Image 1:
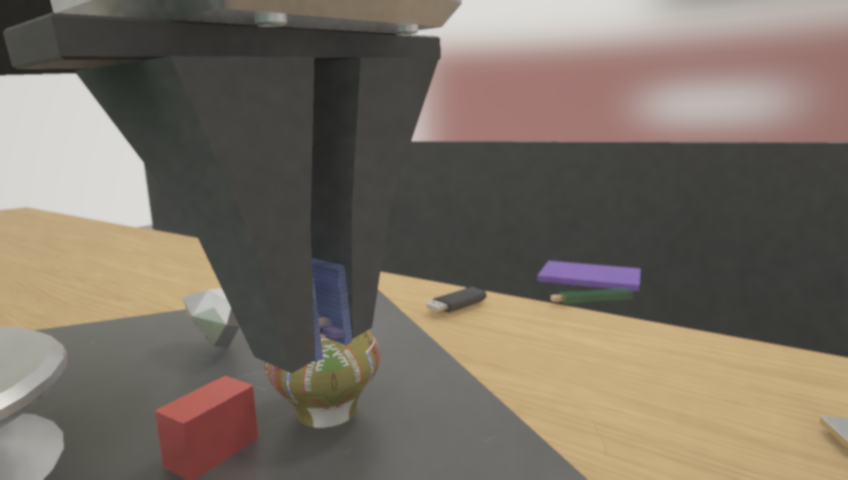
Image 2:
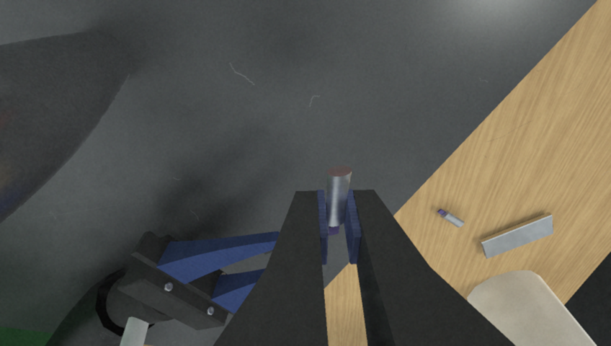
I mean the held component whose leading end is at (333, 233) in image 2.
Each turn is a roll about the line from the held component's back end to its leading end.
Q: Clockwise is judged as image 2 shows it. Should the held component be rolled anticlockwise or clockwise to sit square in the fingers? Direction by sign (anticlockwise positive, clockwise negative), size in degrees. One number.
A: -17.4

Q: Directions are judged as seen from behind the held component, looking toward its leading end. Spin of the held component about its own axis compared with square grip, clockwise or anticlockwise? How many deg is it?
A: Anticlockwise, 17.4 degrees

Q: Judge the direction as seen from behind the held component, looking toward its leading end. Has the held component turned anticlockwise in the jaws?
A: Yes
